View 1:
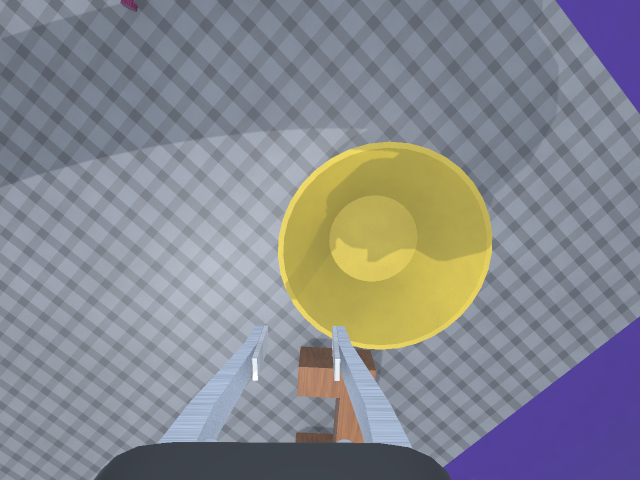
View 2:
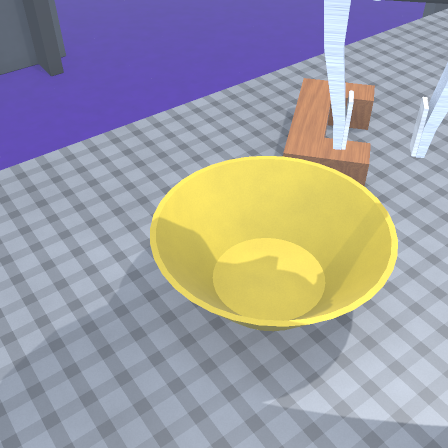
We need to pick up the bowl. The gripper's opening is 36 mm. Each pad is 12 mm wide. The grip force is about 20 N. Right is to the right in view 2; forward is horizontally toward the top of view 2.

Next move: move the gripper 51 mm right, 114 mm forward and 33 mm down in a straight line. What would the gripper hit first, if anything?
Nothing
